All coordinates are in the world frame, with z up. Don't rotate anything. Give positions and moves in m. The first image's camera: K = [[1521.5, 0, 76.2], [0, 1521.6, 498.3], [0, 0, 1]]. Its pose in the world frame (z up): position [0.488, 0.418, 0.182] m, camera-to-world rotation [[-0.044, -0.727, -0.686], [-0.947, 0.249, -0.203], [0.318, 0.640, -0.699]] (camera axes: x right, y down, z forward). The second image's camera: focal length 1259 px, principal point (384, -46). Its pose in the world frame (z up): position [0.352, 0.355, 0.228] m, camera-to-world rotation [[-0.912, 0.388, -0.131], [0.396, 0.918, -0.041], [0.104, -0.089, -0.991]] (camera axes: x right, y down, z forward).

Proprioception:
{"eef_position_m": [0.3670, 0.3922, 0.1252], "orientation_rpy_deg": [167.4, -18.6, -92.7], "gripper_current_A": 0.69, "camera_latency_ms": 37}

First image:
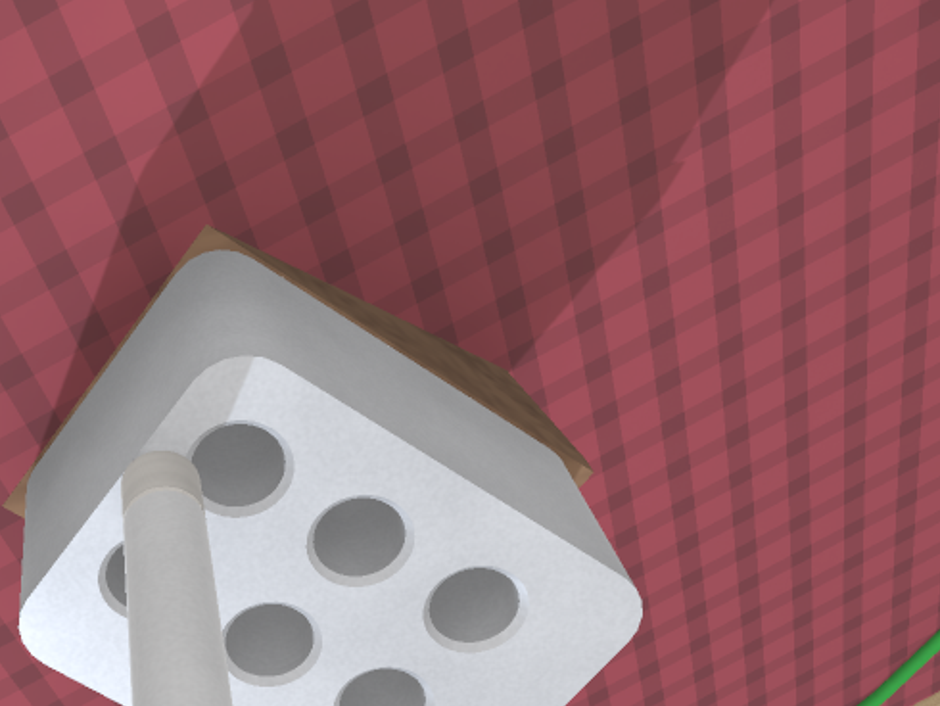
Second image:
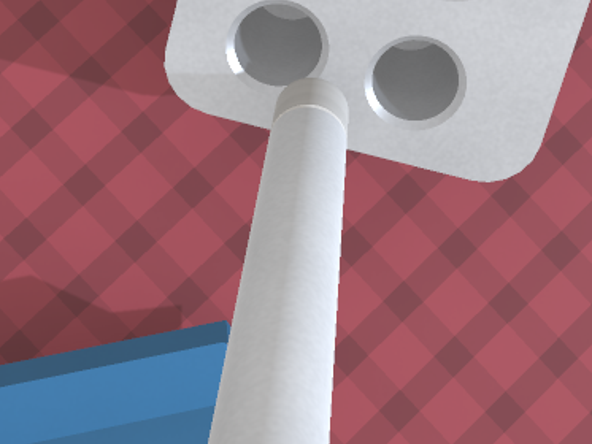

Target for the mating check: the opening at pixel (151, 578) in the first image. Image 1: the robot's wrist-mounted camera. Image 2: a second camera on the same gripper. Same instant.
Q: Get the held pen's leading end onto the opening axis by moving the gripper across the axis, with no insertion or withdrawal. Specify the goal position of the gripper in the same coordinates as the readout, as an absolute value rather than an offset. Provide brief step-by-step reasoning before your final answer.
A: Now at [0.3670, 0.3922, 0.1252]
Move by [-0.0154, 0.0026, 0.0030]
x: 0.3670 - 0.0154 = 0.3516
y: 0.3922 + 0.0026 = 0.3948
z: 0.1252 + 0.0030 = 0.1282
Answer: [0.3516, 0.3948, 0.1282]
